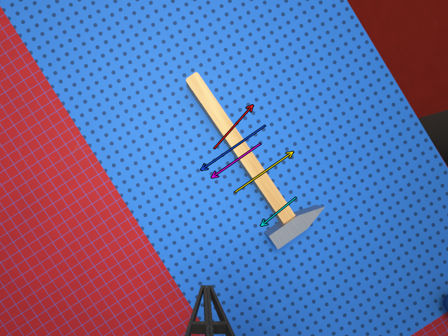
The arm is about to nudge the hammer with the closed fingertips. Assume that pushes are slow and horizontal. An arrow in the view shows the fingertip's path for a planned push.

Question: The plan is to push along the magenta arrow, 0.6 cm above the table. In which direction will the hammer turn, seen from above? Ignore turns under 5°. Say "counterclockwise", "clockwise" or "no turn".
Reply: counterclockwise
